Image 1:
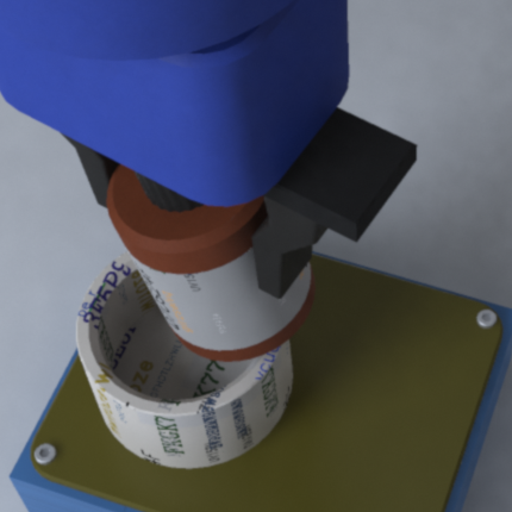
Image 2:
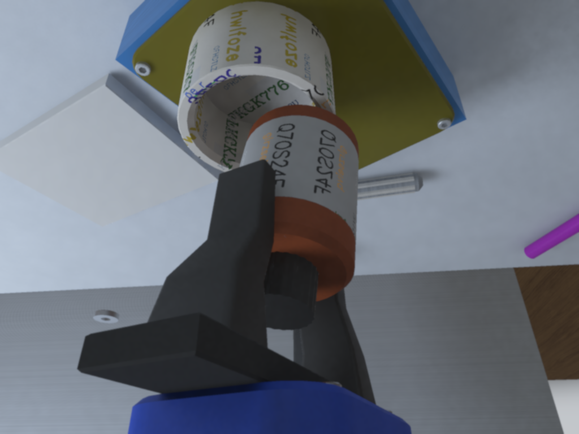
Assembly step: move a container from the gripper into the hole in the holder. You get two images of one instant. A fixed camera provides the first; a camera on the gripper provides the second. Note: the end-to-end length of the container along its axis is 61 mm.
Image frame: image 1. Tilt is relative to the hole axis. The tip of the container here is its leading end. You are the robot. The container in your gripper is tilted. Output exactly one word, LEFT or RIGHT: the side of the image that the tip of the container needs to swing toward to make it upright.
LEFT
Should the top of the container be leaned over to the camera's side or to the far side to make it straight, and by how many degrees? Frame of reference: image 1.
To the camera's side, 5 degrees.
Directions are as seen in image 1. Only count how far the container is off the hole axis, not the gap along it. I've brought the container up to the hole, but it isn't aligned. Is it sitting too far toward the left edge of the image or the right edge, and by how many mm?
The right edge, 15.8 mm
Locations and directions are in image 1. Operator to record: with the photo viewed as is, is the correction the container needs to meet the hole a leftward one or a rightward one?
Leftward
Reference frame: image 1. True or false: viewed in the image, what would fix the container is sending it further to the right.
False
